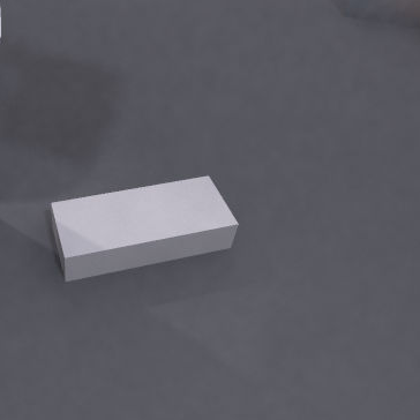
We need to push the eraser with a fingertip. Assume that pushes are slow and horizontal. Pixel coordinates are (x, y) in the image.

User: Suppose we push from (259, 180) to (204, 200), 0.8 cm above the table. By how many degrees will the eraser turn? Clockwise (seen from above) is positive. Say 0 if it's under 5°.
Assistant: 0

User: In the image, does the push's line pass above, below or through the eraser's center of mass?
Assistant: Through it

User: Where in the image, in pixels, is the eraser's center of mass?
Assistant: (141, 225)

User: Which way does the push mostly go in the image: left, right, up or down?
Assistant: left
